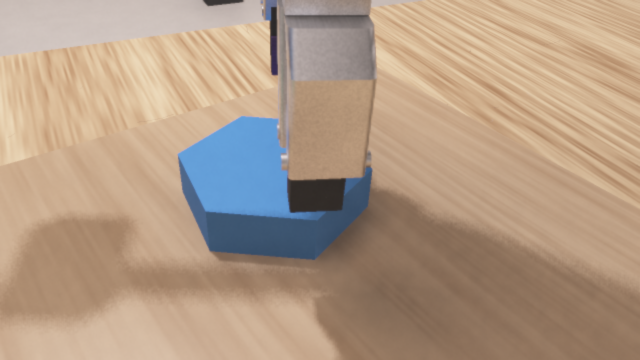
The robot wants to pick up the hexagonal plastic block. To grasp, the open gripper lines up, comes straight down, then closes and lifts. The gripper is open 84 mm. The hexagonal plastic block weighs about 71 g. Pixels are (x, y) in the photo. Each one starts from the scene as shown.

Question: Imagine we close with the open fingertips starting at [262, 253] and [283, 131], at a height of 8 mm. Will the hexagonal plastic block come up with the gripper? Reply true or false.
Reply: true

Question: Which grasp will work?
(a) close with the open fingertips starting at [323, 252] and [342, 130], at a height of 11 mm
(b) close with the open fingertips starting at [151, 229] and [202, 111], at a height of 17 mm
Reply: (a)

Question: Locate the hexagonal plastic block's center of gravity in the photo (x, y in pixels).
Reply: [274, 180]

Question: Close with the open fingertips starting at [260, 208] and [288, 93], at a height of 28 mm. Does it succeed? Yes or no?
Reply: No

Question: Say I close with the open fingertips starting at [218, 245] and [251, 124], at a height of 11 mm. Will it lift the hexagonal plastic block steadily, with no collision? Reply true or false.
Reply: true

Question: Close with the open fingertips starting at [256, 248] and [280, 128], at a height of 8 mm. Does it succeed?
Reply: Yes.
